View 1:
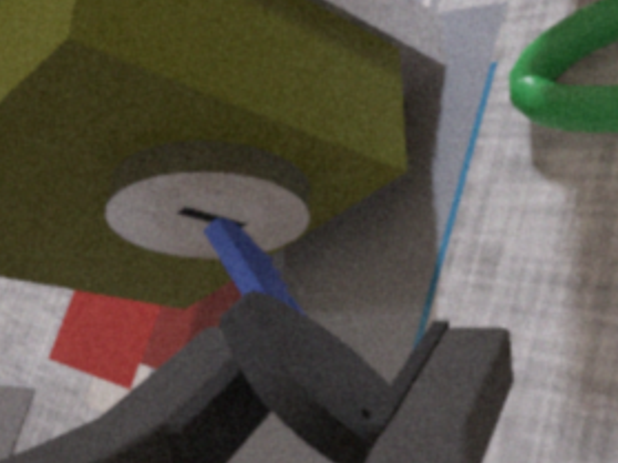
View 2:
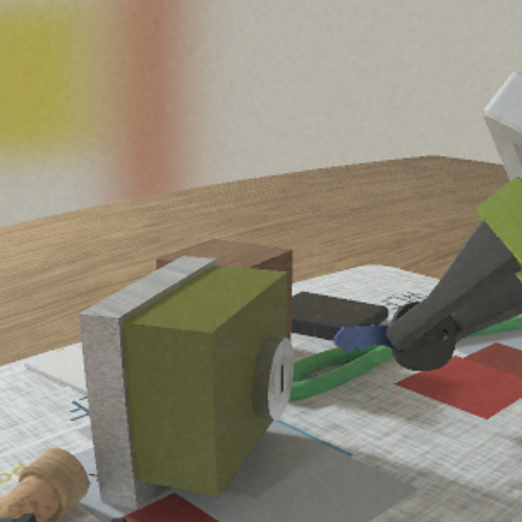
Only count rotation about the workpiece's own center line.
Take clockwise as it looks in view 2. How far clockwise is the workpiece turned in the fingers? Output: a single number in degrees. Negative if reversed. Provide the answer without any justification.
+23.8
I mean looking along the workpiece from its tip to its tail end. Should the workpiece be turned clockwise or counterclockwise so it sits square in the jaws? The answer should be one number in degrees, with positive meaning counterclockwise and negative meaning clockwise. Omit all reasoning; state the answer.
+23.8
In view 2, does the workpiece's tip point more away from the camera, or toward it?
Toward
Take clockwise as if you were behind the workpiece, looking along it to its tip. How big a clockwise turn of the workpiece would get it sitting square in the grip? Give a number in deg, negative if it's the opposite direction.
+23.8
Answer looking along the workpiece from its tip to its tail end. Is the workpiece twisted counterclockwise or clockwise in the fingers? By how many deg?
Clockwise, 23.8 deg
